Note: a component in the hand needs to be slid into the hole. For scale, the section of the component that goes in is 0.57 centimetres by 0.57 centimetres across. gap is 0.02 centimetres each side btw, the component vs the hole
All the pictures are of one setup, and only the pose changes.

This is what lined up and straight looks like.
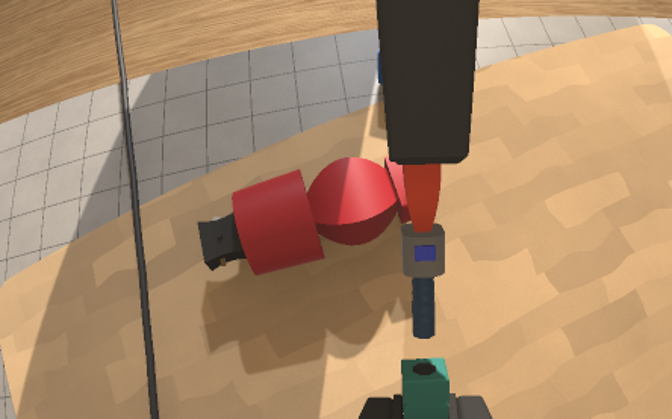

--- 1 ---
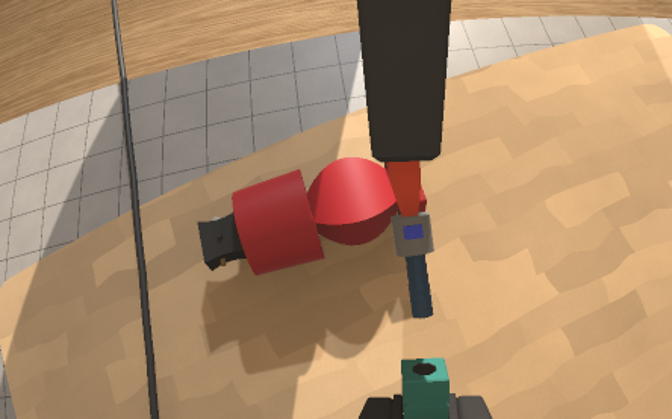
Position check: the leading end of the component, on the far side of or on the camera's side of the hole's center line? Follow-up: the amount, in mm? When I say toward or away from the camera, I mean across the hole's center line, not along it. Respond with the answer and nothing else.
10.4 mm to the far side
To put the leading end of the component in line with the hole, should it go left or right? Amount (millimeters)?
0.2 mm right
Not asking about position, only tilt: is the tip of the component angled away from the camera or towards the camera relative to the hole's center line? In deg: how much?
8.1 deg towards

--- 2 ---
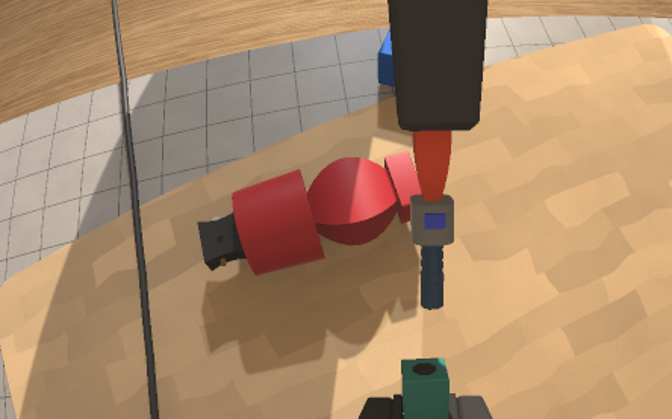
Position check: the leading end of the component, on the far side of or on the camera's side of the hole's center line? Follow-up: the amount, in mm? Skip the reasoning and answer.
2.9 mm to the far side
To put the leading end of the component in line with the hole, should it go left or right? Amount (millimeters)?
2.2 mm left
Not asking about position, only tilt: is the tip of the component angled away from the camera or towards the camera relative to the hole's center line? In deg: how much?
0.1 deg away
